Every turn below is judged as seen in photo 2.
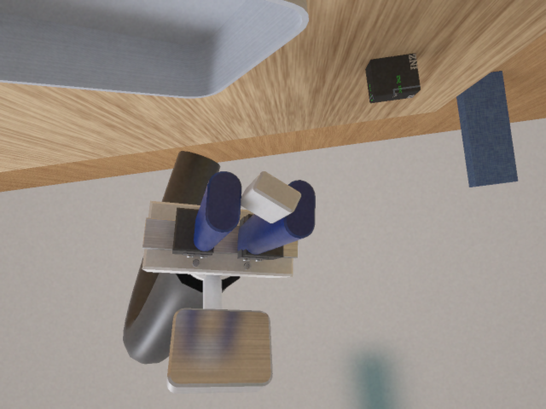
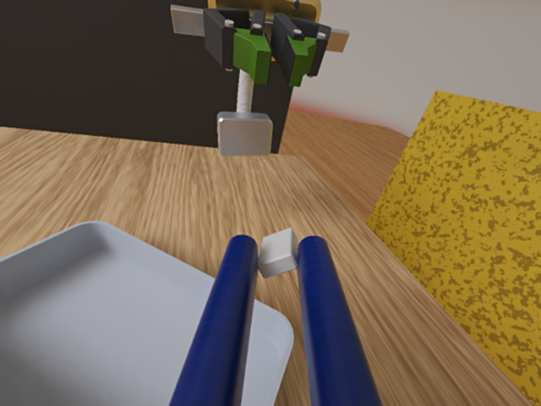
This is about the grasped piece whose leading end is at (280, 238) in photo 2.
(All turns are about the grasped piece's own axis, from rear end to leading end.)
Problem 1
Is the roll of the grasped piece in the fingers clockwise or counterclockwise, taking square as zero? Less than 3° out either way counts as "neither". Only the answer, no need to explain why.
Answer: Counterclockwise
